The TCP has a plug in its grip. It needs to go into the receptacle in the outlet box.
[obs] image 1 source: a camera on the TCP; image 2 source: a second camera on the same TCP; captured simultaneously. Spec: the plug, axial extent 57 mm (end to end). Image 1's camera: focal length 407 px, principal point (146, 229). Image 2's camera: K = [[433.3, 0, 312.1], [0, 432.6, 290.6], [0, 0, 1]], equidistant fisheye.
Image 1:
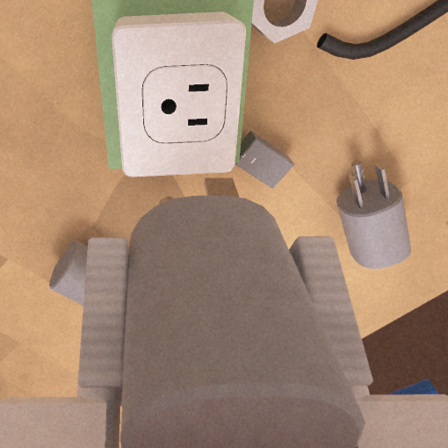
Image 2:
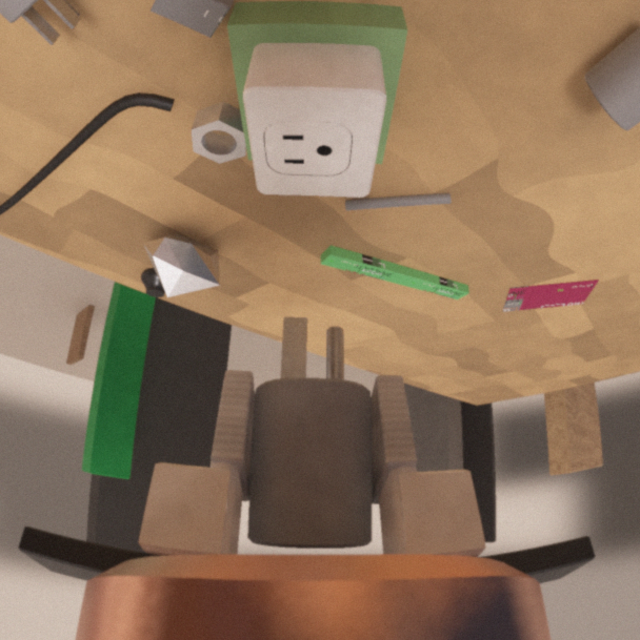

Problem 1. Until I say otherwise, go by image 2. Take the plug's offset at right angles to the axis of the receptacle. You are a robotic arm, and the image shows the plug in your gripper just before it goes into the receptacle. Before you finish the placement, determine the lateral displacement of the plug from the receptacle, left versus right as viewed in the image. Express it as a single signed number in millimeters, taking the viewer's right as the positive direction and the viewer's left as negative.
+4.4 mm
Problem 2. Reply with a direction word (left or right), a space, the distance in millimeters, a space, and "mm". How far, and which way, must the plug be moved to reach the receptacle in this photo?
left 4.4 mm
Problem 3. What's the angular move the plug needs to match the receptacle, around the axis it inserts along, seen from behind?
2 degrees counterclockwise
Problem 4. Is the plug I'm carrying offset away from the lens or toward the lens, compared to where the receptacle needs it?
It's offset toward the lens.
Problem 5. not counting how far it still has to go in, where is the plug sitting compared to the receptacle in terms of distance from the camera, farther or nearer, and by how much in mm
nearer, 2.6 mm
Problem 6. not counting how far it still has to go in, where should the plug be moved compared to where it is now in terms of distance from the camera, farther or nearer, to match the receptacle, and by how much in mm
farther, 2.6 mm
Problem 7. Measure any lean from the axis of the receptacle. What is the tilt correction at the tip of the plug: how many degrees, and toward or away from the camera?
3° toward the camera
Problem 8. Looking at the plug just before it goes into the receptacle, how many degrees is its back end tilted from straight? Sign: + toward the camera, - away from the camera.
+3°
